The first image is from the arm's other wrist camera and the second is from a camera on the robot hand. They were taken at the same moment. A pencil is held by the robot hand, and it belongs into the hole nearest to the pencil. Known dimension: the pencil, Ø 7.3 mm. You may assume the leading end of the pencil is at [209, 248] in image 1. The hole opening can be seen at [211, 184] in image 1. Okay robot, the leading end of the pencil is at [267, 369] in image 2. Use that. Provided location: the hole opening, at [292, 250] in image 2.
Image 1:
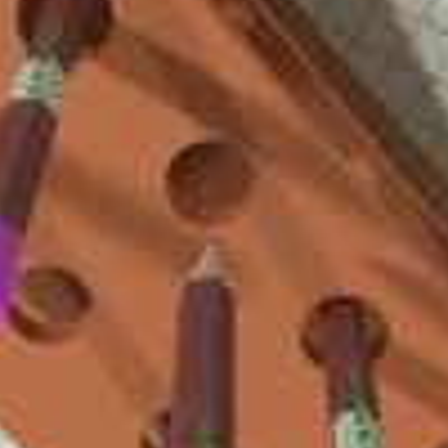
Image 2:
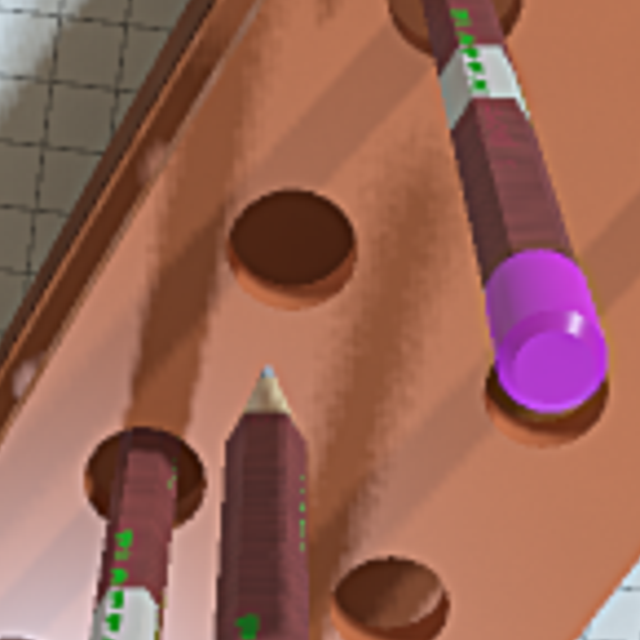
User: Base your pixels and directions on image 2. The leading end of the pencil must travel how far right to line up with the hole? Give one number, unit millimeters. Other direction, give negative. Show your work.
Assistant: Leading end at [267, 369], hole at [292, 250]
Gap along the axis ≈ 27.3 mm
Pushed straight in, it lands at [270, 257]
Its miss has a component of 22.4 px left
Scale that way ≈ 9.29 px/mm
Offset = 22.4 / 9.29 = 2.4 mm
Final answer: 2.4
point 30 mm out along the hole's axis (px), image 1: [207, 274]
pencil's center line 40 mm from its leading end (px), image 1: [203, 407]
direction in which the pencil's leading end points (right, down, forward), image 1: [0.06, -0.50, 0.86]
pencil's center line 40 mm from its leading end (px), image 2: [262, 594]
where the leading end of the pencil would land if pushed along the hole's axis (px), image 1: [212, 168]

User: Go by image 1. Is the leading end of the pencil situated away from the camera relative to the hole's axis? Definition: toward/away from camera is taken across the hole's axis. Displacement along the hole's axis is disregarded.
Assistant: no
